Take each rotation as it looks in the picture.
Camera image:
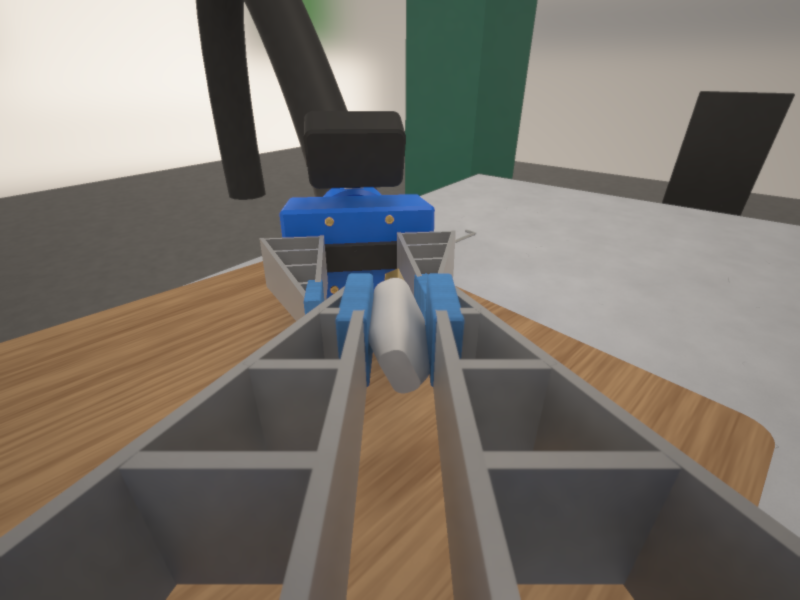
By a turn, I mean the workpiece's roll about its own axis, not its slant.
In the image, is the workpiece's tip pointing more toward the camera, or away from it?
Away

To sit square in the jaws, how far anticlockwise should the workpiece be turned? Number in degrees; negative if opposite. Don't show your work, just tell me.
-24
